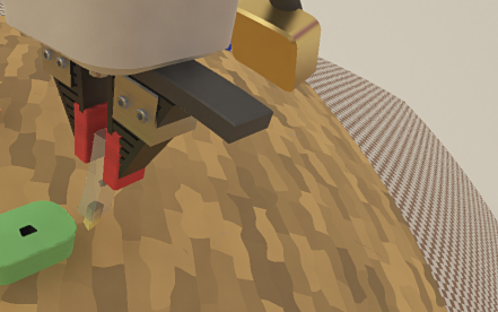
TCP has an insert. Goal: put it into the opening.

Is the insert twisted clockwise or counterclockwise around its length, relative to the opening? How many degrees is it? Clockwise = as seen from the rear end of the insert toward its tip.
counterclockwise, 13°
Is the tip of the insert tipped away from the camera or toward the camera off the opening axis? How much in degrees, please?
0°
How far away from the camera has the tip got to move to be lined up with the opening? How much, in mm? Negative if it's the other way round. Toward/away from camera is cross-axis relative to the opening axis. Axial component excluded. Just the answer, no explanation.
-5.3
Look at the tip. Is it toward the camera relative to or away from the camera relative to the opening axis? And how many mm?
away, 5.3 mm
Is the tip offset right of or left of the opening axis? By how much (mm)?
right, 26.8 mm
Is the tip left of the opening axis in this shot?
no
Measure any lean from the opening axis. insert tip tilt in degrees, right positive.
-3
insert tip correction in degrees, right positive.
3
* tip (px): (89, 226)
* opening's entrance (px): (27, 230)
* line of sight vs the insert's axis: 46°
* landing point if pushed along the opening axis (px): (88, 230)
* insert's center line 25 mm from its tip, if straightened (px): (98, 183)
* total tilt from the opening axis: 3°
